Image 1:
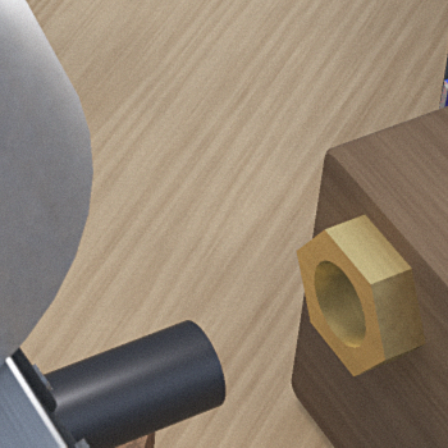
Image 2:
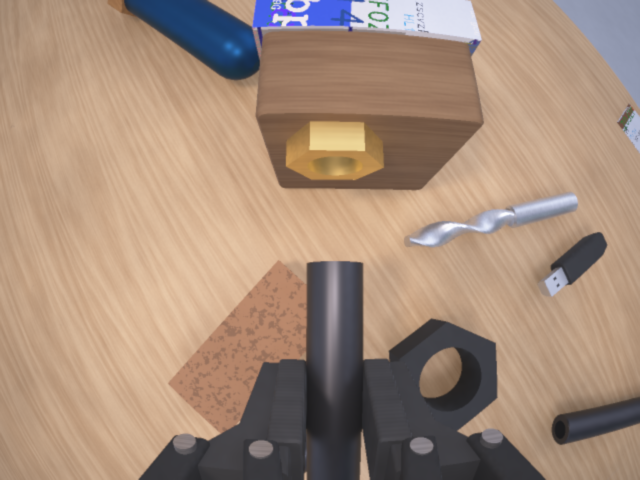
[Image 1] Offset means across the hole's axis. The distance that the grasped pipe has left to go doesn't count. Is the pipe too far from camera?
Yes

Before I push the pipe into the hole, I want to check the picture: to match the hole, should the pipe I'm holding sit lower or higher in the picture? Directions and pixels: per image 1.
higher

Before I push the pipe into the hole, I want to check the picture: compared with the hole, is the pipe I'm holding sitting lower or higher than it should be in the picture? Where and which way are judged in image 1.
lower
